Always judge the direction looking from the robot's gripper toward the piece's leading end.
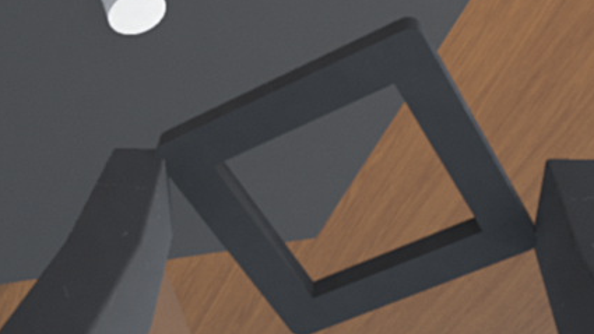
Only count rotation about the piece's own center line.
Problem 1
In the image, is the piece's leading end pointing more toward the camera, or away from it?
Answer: Away
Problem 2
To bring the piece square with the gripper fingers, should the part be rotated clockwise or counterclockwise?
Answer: Clockwise
